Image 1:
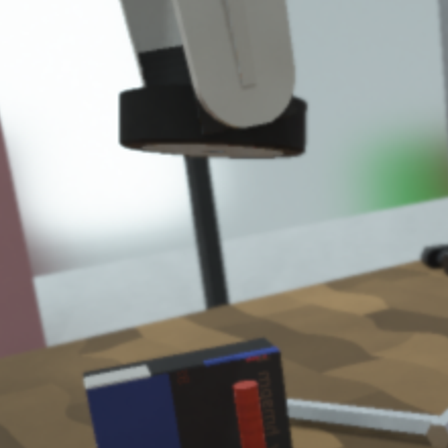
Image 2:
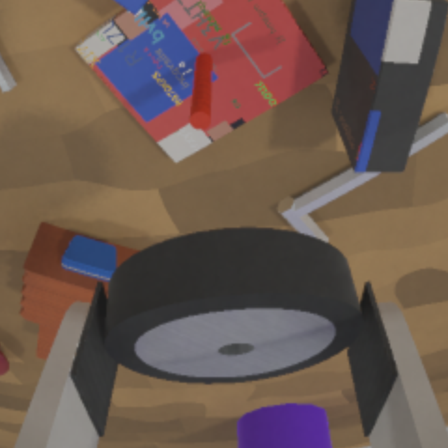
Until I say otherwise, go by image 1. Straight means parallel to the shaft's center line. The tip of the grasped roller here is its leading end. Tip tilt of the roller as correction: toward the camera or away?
As correction, the tip should be tilted 6° away from the camera.

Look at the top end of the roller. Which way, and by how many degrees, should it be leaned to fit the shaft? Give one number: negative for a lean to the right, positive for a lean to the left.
+9°

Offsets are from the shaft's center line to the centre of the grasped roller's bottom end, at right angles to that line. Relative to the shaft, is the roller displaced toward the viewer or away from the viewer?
Away from the viewer

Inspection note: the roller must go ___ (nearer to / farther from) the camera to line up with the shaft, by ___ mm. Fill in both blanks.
Nearer to, 7.2 mm
